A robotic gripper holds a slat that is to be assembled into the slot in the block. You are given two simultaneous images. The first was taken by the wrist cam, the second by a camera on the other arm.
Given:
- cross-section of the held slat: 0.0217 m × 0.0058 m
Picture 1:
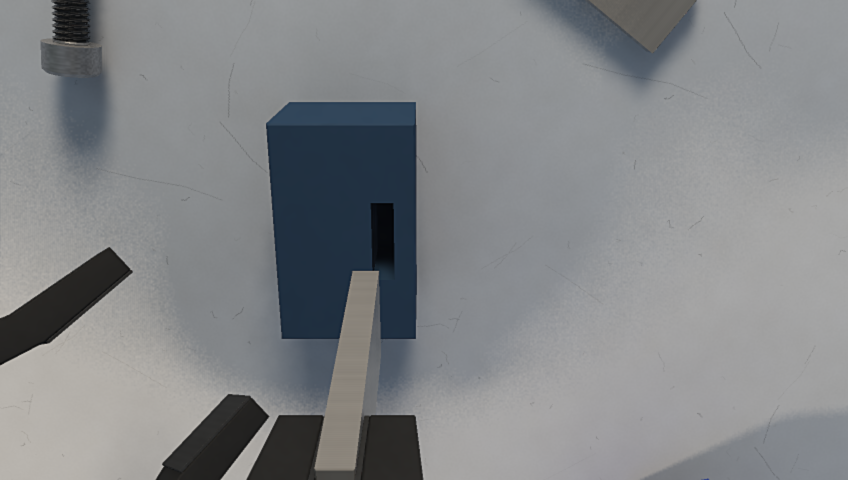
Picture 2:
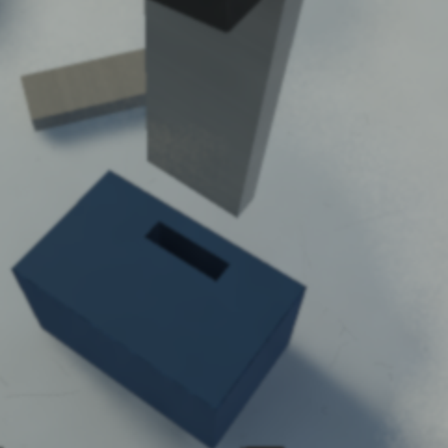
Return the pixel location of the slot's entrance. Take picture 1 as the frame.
(382, 242)

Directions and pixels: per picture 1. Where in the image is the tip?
(367, 313)

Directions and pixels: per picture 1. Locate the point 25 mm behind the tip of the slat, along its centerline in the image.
(358, 376)

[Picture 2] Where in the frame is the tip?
(199, 180)

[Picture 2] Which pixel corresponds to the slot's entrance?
(186, 250)

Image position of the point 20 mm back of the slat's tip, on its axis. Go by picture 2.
(207, 109)

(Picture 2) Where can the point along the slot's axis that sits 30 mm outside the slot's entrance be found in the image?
(184, 172)

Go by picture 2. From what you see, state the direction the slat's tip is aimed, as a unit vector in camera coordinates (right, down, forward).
[-0.05, 0.43, 0.90]

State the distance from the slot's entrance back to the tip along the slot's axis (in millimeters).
33.3

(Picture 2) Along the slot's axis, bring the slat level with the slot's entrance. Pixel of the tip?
(199, 266)

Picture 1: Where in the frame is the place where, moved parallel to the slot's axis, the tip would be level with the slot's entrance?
(376, 260)

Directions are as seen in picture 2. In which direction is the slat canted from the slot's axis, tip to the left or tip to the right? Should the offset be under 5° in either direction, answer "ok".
ok

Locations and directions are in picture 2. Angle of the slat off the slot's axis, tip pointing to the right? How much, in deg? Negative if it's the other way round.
-3.5

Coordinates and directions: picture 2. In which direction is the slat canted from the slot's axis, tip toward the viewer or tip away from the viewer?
away

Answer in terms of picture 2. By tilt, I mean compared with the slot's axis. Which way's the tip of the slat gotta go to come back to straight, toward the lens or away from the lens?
Toward

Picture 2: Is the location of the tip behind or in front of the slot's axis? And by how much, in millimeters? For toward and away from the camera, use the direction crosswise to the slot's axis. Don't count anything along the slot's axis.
4.6 mm in front

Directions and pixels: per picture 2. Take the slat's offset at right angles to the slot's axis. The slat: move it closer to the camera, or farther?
Farther

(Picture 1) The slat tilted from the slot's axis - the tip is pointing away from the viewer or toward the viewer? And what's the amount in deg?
4.2° toward

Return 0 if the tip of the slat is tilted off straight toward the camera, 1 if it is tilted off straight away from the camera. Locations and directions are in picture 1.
0
